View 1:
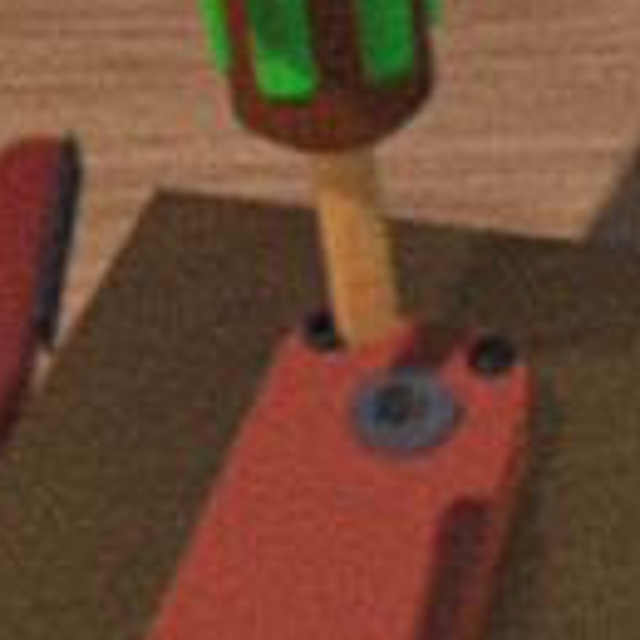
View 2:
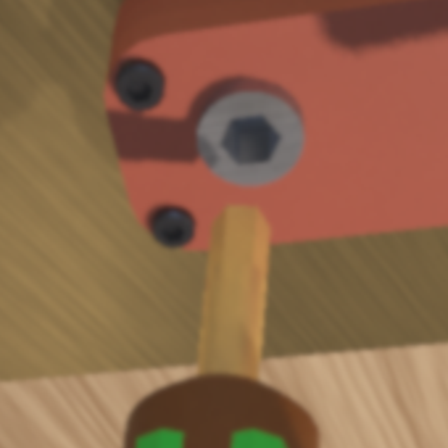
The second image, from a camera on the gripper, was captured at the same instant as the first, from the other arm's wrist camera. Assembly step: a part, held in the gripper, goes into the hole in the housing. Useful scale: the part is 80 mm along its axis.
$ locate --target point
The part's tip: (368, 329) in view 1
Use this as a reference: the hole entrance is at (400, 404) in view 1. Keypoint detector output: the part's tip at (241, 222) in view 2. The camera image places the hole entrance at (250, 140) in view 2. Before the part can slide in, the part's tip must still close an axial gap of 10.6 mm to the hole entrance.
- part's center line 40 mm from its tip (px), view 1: (325, 39)
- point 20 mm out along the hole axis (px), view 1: (392, 281)
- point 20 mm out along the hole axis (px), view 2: (245, 248)
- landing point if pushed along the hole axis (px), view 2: (243, 167)
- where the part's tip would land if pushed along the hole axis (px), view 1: (373, 392)

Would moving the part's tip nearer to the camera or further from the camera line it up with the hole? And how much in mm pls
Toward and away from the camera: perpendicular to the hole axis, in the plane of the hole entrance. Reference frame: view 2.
nearer, 4.1 mm

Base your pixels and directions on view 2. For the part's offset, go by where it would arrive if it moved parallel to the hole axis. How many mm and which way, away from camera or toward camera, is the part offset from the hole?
4.1 mm away from the camera.

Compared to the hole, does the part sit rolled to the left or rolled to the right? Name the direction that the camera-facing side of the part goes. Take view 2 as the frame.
right

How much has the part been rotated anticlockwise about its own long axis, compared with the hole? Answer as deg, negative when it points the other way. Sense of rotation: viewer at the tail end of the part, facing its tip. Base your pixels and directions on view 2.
-11.5

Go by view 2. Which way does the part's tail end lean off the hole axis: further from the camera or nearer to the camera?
further

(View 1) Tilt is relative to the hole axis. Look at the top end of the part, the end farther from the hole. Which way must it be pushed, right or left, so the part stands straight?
Right
